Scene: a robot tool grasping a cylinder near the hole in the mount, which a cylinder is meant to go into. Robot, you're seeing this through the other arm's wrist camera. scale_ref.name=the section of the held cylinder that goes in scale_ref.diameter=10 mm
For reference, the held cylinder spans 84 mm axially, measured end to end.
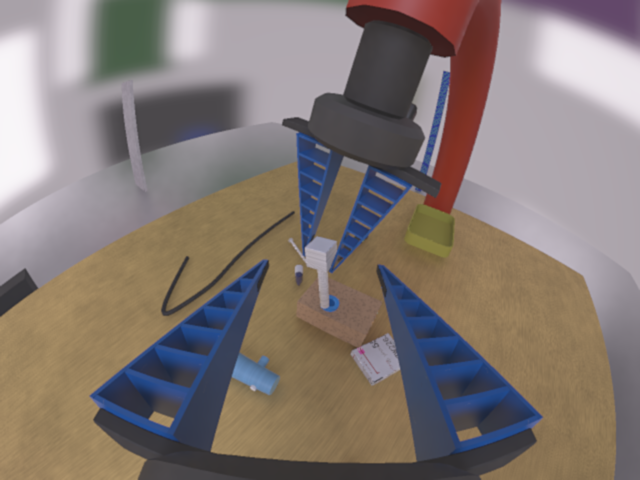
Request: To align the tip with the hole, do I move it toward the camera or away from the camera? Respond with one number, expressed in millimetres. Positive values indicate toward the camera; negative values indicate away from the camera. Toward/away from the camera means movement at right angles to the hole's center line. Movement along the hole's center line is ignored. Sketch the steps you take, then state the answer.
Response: Tip at (324, 305), hole at (329, 301)
Gap along the axis ≈ 0.8 mm
Pushed straight in, it lands at (324, 306)
Its miss has a component of 5.3 px toward the camera
Scale that way ≈ 0.66 px/mm
Offset = 5.3 / 0.66 = 8.0 mm
=> -8.0
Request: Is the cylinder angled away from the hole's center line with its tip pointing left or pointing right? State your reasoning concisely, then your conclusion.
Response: Tip at (324, 305)
50 mm back along its center line: (322, 272)
If it were straight, that would be at (330, 274)
The difference has a component of 8.3 px left
At about 1.0 px/mm, that's 8.3 / 1.0 = 8.3 mm
Its back end leans asin(8.3 / 50) = 10° that way, so its tip points right
=> Right
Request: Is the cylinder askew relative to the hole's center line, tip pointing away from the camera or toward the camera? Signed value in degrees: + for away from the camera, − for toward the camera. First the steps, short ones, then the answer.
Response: Tip at (324, 305)
50 mm back along its center line: (322, 272)
If it were straight, that would be at (330, 274)
The difference has a component of 1.6 px away from the camera
At about 0.69 px/mm, that's 1.6 / 0.69 = 2.3 mm
Its back end leans asin(2.3 / 50) = 3° that way, so its tip points toward the camera
=> -3
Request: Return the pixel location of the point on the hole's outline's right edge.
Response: (334, 302)
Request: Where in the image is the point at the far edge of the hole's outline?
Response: (330, 298)
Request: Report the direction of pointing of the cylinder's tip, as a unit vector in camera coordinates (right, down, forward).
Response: [0.06, 0.85, 0.53]
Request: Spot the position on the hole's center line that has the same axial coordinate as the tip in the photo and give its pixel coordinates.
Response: (330, 301)
